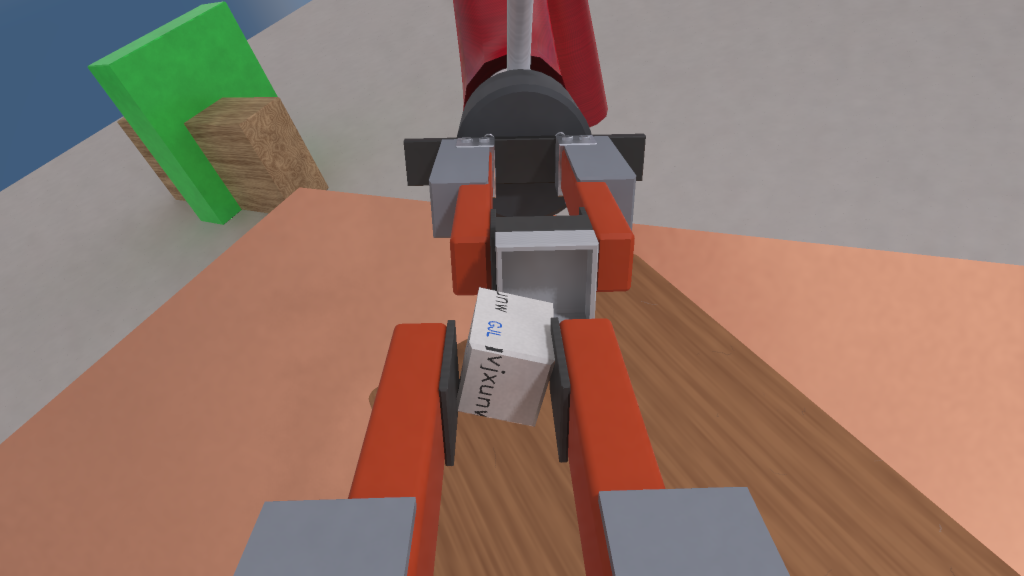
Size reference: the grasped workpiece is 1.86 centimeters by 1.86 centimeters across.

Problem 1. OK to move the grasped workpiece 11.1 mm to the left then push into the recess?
Not yet. That move goes the wrong way. Tilt the grasped workpiece's rear end 4 degrees to the right, pivoting on its leading end. Twist it 14 degrees anticlockwise, as seen from its rear end. Shift the grasped workpiece 11.1 mm to the right. Then guide it straight in.
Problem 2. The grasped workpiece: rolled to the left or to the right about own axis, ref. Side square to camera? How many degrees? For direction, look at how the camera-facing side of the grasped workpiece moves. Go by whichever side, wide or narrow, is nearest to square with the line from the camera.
9 degrees right
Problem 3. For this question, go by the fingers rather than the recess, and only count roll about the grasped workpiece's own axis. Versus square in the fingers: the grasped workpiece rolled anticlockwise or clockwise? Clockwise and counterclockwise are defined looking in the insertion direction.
Clockwise
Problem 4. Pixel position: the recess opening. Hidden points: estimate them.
[546, 291]
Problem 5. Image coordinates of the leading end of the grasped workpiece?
[508, 325]
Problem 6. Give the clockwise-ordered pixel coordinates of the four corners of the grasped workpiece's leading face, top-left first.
[482, 289], [548, 303], [532, 358], [469, 345]
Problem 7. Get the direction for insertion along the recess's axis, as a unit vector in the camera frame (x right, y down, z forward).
[-0.02, -0.45, 0.89]
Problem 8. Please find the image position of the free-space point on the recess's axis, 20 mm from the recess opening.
[552, 327]
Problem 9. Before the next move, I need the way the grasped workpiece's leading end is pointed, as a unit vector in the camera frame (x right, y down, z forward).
[0.04, -0.46, 0.89]
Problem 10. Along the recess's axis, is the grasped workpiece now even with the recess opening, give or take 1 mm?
No
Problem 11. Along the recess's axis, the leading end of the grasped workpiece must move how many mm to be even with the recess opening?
17.1 mm
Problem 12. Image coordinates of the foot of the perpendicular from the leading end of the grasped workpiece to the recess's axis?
[551, 321]
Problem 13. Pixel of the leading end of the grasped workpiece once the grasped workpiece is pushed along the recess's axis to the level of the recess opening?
[507, 294]
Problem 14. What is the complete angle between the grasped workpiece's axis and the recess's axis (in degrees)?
4
